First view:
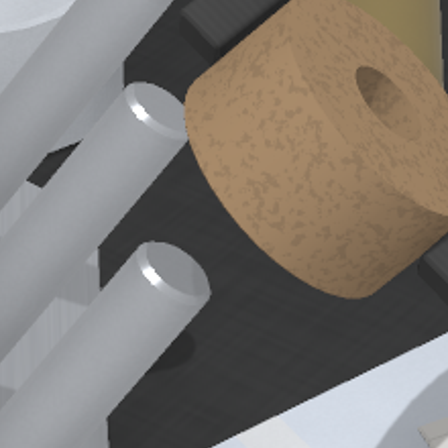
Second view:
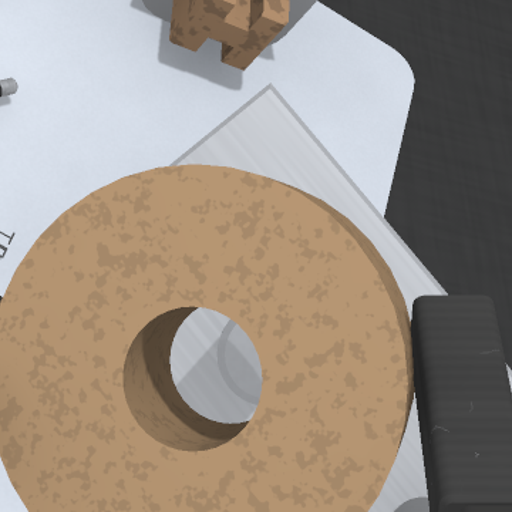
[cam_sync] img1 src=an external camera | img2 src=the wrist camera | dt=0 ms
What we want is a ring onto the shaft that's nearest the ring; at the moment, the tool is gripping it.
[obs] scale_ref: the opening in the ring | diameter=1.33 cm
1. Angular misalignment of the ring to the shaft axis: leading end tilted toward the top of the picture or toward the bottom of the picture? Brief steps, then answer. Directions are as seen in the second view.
Leading end at (230, 360)
20 mm back along its center line: (193, 378)
If it were straight, that would be at (225, 369)
The difference has a component of 9.1 px toward the bottom of the picture
At about 10.88 px/mm, that's 9.1 / 10.88 = 0.8 mm
Its rear end leans asin(0.8 / 20) = 2° that way, so its leading end points toward the top of the picture
Answer: Up

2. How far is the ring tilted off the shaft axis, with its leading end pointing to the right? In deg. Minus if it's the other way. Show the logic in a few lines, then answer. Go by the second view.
Leading end at (230, 360)
20 mm back along its center line: (193, 378)
If it were straight, that would be at (225, 369)
The difference has a component of 32.5 px to the left
At about 10.65 px/mm, that's 32.5 / 10.65 = 3.1 mm
Its rear end leans asin(3.1 / 20) = 9° that way, so its leading end points to the right
Answer: 9

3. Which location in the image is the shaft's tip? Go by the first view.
(177, 268)

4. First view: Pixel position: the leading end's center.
(287, 185)

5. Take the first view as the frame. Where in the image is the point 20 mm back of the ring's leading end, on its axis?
(386, 105)

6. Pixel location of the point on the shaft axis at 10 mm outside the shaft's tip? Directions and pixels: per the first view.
(217, 222)

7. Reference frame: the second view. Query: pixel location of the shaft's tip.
(268, 354)

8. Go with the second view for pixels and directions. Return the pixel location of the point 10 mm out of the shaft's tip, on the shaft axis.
(268, 357)

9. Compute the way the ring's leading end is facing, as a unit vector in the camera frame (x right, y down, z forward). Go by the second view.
[0.16, 0.12, 0.98]

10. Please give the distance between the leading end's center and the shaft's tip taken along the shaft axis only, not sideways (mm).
22.4 mm

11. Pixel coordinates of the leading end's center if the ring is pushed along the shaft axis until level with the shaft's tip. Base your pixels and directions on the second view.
(233, 353)

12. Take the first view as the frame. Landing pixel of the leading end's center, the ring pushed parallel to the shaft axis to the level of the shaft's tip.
(197, 289)

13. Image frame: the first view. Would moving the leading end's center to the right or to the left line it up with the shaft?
Left
